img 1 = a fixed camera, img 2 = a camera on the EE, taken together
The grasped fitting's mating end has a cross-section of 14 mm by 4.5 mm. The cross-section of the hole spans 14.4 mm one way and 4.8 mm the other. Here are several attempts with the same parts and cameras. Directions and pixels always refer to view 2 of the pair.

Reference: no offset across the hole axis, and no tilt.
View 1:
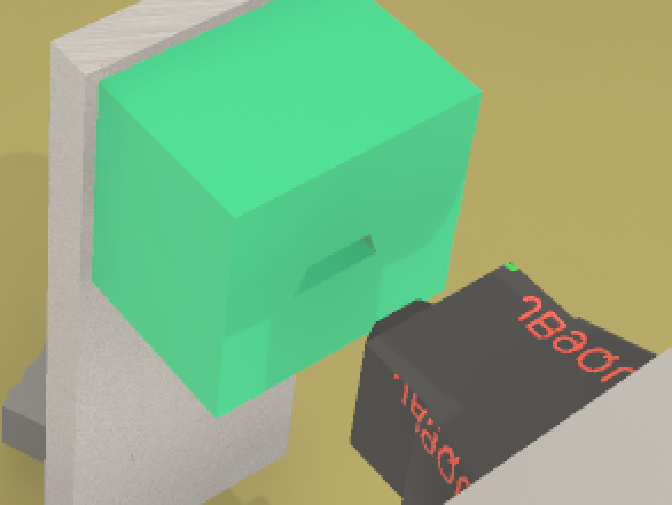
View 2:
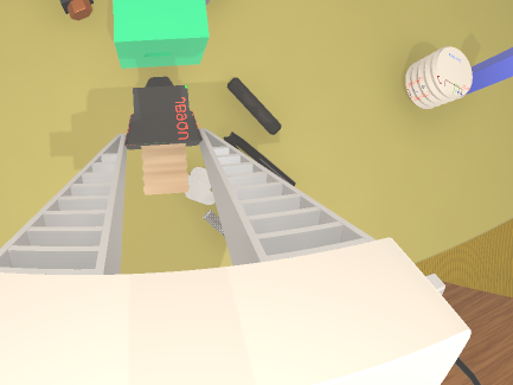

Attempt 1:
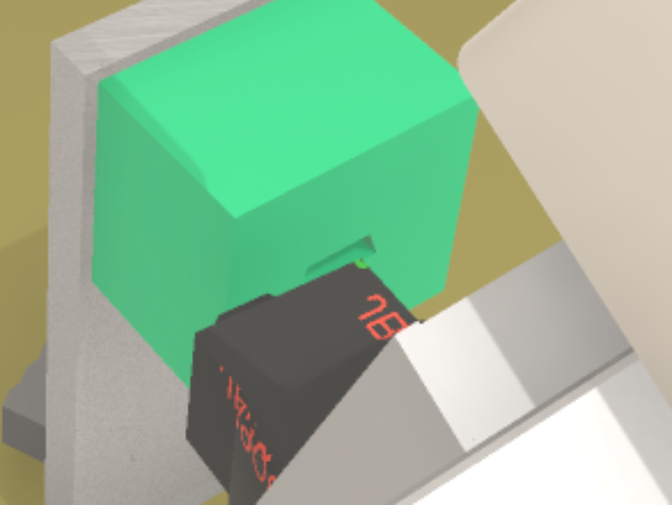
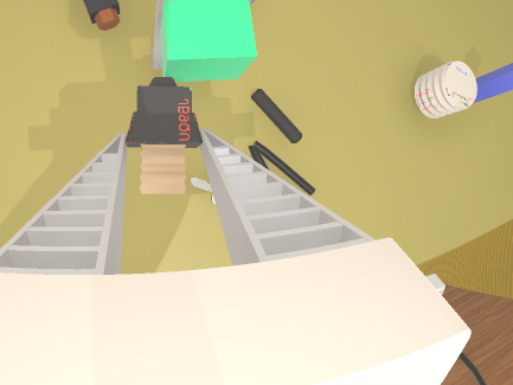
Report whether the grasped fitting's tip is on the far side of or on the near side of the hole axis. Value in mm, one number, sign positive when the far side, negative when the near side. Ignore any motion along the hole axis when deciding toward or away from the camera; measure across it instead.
-10.6
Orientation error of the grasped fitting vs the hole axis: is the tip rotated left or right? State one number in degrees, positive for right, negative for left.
4
